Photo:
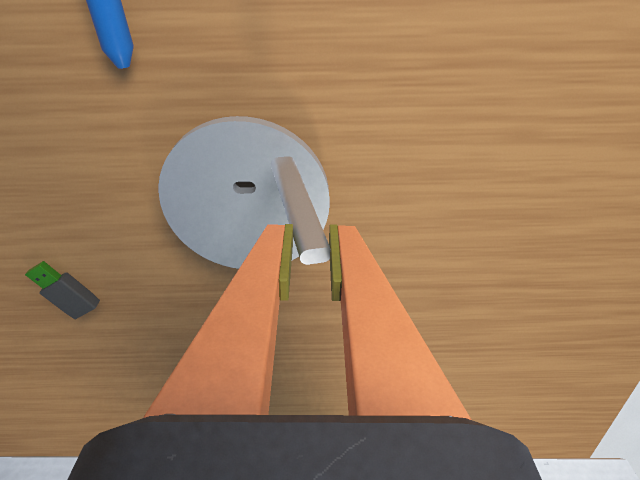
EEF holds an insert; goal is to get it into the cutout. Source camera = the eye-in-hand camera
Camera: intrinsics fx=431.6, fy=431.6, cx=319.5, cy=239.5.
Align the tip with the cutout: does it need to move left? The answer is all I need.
yes

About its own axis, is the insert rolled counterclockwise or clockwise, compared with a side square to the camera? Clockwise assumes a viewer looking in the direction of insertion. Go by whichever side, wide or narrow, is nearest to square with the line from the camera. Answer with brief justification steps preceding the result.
Across its tip, its midline runs from (270, 164) to (294, 162)
Square to the camera, that would run from (271, 167) to (294, 159)
So it's rolled about 16° clockwise
Final answer: clockwise

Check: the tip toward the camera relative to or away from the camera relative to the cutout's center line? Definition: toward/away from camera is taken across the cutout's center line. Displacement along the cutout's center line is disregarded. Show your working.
Tip at (282, 163), cutout at (244, 187)
Gap along the axis ≈ 11.1 mm
Pushed straight in, it lands at (284, 151)
Its miss has a component of 43.9 px toward the camera
Scale that way ≈ 2.1 px/mm
Offset = 43.9 / 2.1 = 20.9 mm
Final answer: toward

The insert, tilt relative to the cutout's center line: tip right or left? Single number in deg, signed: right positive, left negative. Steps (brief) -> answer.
Tip at (282, 163)
50 mm back along its center line: (309, 237)
If it were straight, that would be at (273, 233)
The difference has a component of 36.3 px right
At about 3.26 px/mm, that's 36.3 / 3.26 = 11.1 mm
Its back end leans asin(11.1 / 50) = 13° that way, so its tip points left
Final answer: -13
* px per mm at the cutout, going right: 2.3
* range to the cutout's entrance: 19.5 cm
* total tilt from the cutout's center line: 13°
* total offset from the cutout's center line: 24.9 mm
